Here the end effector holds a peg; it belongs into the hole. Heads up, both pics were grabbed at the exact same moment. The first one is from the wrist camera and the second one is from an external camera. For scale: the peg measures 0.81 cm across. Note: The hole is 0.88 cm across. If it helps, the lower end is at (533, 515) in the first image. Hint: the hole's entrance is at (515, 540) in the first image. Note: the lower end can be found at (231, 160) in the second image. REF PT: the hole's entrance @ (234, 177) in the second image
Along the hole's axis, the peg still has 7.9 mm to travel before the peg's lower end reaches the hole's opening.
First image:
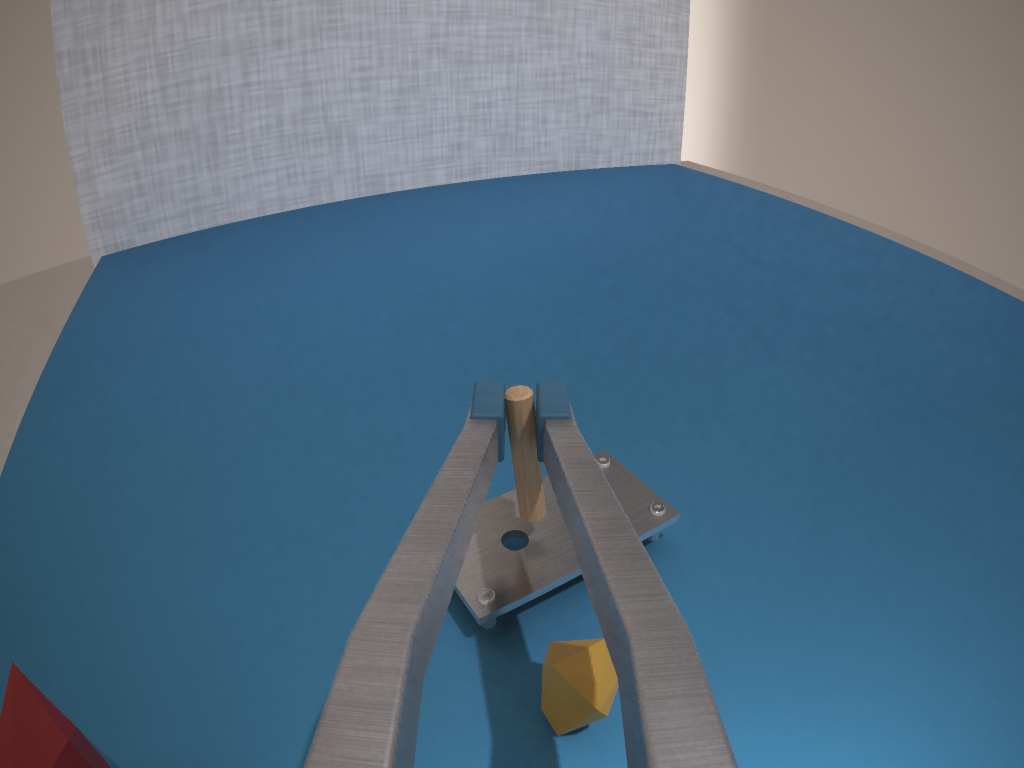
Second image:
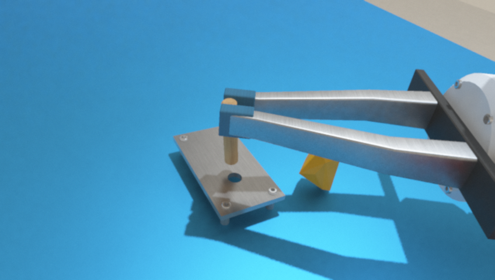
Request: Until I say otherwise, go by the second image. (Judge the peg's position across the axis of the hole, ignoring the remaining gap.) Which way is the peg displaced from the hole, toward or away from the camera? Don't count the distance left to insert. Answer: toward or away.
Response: away
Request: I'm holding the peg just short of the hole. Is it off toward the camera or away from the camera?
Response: It's off away from the camera.
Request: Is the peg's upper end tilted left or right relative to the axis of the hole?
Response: Left
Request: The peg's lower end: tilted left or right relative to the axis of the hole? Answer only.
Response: Right
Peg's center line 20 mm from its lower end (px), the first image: (526, 462)
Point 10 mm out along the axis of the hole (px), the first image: (514, 517)
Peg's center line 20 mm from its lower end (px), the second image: (230, 135)
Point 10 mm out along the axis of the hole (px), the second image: (236, 164)
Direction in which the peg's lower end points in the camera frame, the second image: [0.01, 0.74, 0.67]
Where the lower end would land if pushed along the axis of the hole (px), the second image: (230, 170)
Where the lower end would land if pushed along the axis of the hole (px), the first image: (532, 532)
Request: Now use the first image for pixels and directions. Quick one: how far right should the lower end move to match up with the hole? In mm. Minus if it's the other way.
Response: -6
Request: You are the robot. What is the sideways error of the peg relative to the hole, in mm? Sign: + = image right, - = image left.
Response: +6 mm
